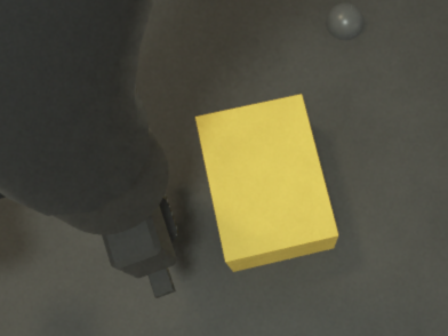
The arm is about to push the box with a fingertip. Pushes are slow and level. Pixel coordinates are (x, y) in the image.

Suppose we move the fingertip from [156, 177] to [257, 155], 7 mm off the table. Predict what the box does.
It slides, and turns clockwise by about 30° (seen from above).
